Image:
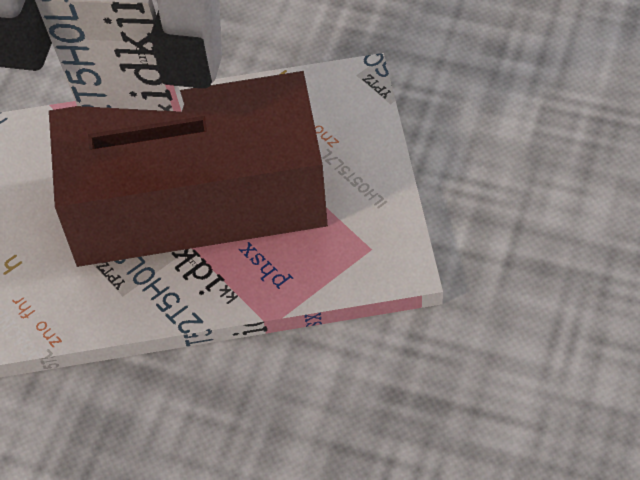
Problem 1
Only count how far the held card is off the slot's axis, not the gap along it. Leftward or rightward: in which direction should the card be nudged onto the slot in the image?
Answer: Rightward
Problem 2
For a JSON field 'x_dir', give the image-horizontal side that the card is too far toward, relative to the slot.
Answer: left
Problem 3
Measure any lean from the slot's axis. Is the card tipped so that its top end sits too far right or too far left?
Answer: left
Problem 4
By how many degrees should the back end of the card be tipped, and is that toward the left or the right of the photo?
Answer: 3.4°, toward the right.
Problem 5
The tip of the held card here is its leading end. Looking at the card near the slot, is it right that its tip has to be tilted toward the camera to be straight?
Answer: No
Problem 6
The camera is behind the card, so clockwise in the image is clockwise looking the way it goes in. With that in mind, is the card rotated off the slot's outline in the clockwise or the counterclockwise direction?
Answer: It's rotated off in the clockwise direction.
